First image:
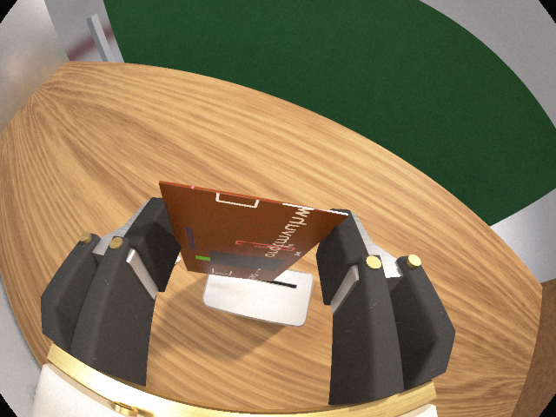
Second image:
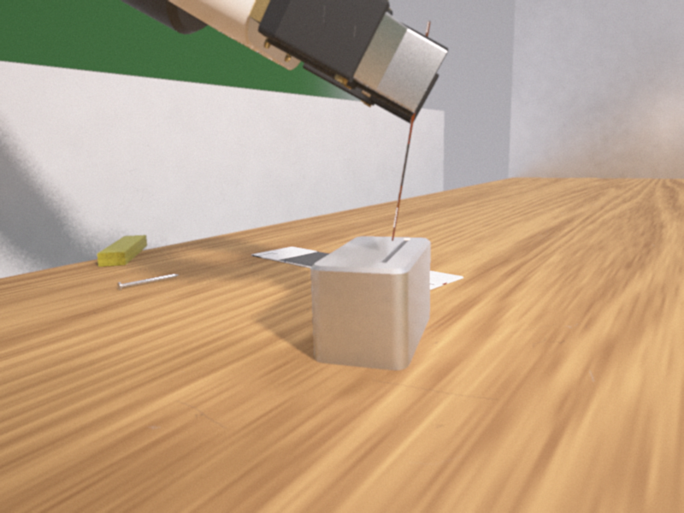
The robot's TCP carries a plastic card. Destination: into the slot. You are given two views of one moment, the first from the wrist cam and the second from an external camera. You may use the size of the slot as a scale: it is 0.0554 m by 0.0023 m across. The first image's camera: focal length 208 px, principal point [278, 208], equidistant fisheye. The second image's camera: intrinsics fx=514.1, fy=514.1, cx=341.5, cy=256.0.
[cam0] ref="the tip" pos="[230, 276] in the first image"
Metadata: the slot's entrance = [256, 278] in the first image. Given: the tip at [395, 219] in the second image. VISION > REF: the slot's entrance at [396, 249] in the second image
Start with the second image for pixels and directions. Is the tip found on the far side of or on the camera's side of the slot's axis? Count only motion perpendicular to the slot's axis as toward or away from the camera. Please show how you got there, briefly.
Tip at [395, 219], slot at [396, 249]
Gap along the axis ≈ 11.3 mm
Pushed straight in, it lands at [395, 242]
Its miss has a component of 6.4 px away from the camera
Scale that way ≈ 0.4 px/mm
Offset = 6.4 / 0.4 = 16.0 mm
Answer: far side
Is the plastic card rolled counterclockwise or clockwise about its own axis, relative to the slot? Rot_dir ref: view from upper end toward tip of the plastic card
counterclockwise
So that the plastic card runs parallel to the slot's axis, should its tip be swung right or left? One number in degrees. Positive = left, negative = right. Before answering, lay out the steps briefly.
Tip at [395, 219]
50 mm back along its center line: [413, 112]
If it were straight, that would be at [394, 110]
The difference has a component of 18.2 px right
At about 2.27 px/mm, that's 18.2 / 2.27 = 8.0 mm
Its upper end leans asin(8.0 / 50) = 9° that way, so its tip points left
Answer: -9
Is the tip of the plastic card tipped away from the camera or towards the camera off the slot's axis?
away
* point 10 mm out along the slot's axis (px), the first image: [255, 277]
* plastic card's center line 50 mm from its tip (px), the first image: [240, 248]
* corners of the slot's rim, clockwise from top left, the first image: [217, 267], [296, 285], [295, 288], [216, 270]
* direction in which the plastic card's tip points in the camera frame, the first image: [-0.29, 0.52, 0.80]
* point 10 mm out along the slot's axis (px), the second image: [396, 227]
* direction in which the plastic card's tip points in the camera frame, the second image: [-0.11, 0.90, 0.42]
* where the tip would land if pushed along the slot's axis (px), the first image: [232, 277]
